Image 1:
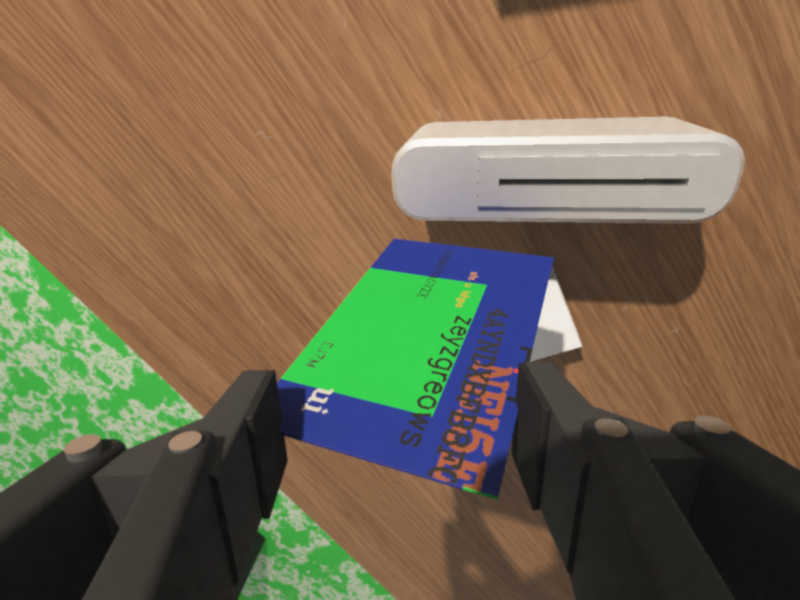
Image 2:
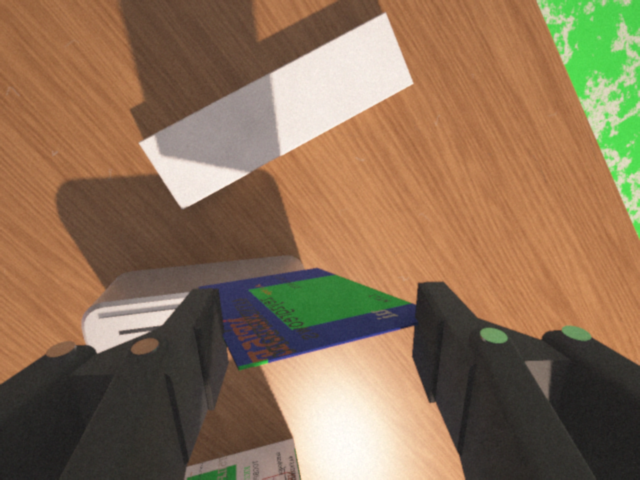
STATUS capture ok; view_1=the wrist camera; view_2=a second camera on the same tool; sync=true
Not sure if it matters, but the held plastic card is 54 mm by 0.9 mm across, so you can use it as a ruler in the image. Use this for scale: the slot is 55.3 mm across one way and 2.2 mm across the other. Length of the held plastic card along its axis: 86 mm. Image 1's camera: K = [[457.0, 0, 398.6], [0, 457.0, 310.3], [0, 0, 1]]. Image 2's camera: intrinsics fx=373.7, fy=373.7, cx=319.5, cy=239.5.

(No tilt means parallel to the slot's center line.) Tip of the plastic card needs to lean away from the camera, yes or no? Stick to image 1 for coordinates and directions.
Yes

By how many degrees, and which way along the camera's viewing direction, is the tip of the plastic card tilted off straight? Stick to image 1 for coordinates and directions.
4° toward the camera

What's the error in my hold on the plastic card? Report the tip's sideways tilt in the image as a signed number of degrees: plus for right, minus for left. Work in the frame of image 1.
14°

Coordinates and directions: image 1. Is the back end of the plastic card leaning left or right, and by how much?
Left, 14°

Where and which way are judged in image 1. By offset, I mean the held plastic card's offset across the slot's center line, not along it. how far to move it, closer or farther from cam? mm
closer, 8.4 mm

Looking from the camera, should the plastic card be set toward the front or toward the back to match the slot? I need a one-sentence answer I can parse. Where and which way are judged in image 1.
It should be set toward the front.

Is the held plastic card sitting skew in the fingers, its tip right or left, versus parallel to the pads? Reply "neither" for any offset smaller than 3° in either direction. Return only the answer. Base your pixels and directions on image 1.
right
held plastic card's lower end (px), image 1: (469, 248)
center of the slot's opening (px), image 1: (590, 182)
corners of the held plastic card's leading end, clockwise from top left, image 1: (397, 238), (549, 256), (548, 259), (397, 240)
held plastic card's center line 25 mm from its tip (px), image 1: (447, 288)
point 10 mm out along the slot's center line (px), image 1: (597, 190)
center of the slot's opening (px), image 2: (184, 324)
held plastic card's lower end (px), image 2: (261, 277)
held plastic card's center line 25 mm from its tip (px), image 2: (277, 288)
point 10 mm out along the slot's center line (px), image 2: (181, 334)
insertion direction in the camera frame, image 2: [-0.20, -0.24, 0.95]
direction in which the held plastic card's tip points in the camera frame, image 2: [-0.39, -0.08, 0.92]
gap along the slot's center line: 5.7 mm
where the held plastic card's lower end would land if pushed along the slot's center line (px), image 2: (260, 273)
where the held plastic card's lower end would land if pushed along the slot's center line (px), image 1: (469, 242)
